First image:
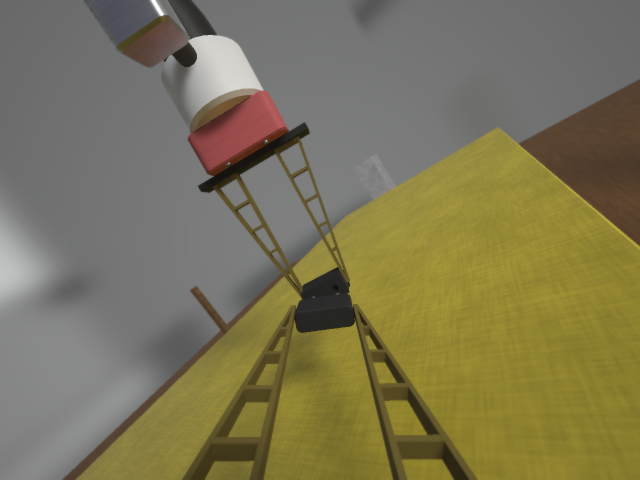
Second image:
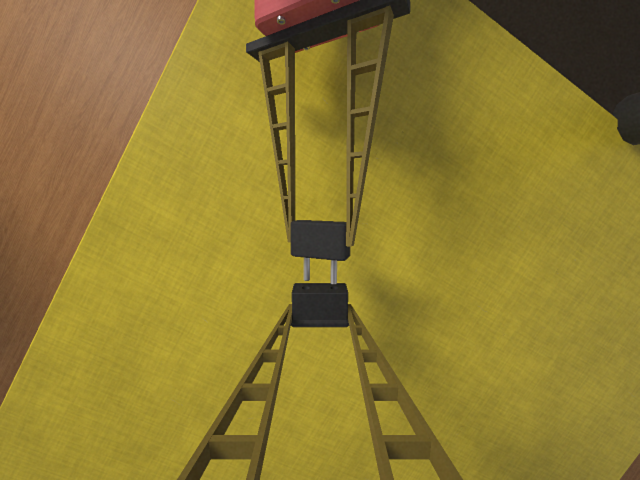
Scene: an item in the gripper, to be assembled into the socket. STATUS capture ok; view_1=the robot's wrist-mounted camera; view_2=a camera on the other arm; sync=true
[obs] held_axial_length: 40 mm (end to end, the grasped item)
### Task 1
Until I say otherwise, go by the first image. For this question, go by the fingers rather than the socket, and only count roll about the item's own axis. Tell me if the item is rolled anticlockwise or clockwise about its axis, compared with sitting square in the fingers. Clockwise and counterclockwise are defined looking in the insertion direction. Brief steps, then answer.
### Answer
Across its tip, its midline runs from [311, 299] to [340, 294]
Square in the fingers, that would run from [311, 297] to [340, 296]
So it's rolled about 8° anticlockwise
Answer: anticlockwise

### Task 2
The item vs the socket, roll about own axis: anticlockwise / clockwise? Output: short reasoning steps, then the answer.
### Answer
Across its tip, its midline runs from [311, 299] to [340, 294]
Matched to the socket, that would run from [313, 303] to [338, 290]
So it's rolled about 20° clockwise
Answer: clockwise

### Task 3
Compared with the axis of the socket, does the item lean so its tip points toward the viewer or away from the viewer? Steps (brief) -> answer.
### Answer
If it were straight, the item would be seen about 18° from end-on
It's seen about 21° from end-on
Its back end leans 21 - 18 = 3° away from the viewer, so its tip points toward the viewer
Answer: toward

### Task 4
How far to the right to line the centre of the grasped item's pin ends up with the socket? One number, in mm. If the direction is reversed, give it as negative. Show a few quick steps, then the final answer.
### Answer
Tip at [325, 296], socket at [324, 293]
Gap along the axis ≈ 3.3 mm
Pushed straight in, it lands at [326, 295]
Its miss has a component of 1.6 px to the right
Scale that way ≈ 1.25 px/mm
Offset = 1.6 / 1.25 = 1.3 mm
Answer: -1.3

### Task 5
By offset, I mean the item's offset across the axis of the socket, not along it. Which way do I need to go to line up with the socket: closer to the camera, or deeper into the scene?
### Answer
Closer to the camera.

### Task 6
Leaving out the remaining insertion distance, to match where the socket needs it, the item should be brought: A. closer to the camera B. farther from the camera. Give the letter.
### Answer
A
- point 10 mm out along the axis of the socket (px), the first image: [324, 297]
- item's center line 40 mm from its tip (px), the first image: [324, 319]
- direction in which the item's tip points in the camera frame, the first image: [0.05, -0.15, 0.99]
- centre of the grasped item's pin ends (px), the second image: [320, 281]
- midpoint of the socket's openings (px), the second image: [320, 287]
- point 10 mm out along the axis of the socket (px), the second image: [320, 273]
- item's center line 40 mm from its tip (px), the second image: [320, 222]
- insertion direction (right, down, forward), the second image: [0.00, 0.97, 0.23]
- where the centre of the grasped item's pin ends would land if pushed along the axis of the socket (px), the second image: [320, 286]

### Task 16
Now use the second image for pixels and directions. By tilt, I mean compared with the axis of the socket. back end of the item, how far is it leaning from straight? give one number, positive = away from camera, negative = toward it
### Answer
+3°

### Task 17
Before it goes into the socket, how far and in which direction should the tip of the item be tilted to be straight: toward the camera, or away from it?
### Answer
3° away from the camera

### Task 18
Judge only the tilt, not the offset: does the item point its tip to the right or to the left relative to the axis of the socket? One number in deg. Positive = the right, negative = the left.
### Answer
0

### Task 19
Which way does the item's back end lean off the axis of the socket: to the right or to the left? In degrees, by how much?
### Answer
0°
